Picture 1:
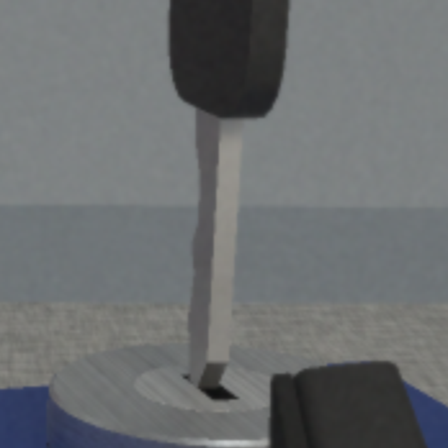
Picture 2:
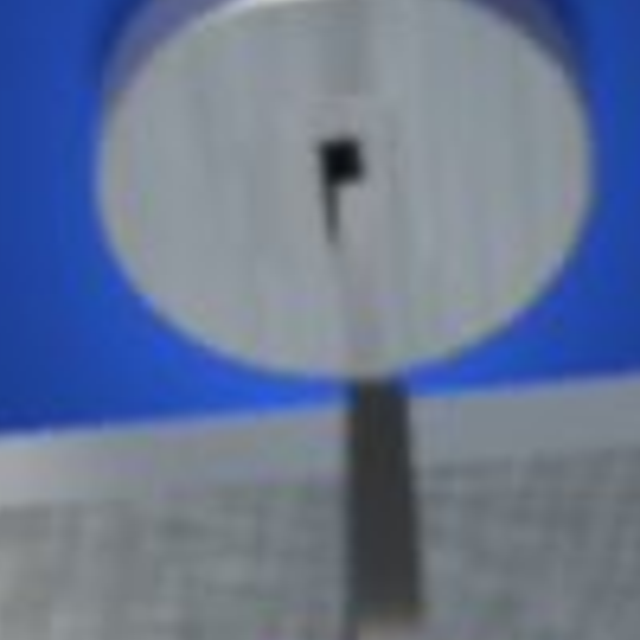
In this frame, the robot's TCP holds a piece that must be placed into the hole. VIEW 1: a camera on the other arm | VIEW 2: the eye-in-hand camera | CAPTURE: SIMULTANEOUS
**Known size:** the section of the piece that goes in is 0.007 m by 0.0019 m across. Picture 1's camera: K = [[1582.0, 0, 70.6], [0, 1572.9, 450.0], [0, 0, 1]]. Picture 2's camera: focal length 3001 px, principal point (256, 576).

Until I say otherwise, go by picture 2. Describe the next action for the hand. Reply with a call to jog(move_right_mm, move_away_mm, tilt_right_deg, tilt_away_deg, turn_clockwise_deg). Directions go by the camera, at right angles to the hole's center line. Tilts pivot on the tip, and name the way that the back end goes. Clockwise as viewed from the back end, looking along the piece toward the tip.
jog(-0.4, -0.5, 0, -1, -6)
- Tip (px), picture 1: (203, 384)
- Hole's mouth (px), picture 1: (209, 387)
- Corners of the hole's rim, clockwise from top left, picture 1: (180, 375), (205, 373), (239, 399), (213, 401)
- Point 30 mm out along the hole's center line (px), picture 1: (230, 30)
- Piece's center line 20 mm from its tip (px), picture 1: (216, 152)
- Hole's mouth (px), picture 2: (344, 192)
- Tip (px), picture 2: (352, 200)
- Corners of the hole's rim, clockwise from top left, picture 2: (316, 140), (360, 135), (371, 242), (329, 246)
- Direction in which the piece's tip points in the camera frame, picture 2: [-0.02, -0.71, 0.70]
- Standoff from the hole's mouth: 0 mm
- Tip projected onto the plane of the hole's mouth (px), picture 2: (351, 198)
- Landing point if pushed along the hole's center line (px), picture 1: (203, 385)
